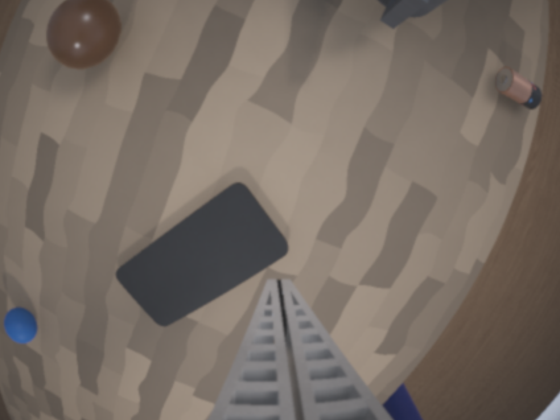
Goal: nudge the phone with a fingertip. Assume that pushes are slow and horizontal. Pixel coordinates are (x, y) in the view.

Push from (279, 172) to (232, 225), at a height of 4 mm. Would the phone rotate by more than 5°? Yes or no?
No
